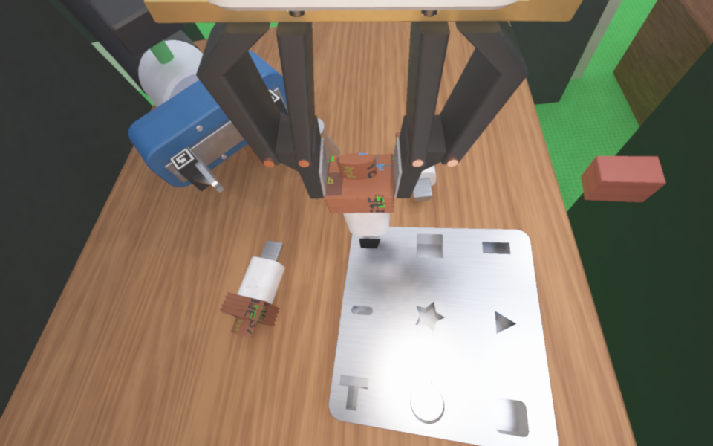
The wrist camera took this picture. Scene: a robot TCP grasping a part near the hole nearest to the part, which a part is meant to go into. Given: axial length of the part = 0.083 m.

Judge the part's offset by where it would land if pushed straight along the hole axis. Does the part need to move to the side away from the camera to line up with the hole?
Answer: No
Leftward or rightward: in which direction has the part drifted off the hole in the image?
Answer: Rightward
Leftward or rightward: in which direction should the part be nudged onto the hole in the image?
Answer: Leftward
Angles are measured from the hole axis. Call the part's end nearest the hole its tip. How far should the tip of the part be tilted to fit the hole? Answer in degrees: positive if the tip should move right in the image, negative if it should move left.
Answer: +3.3°
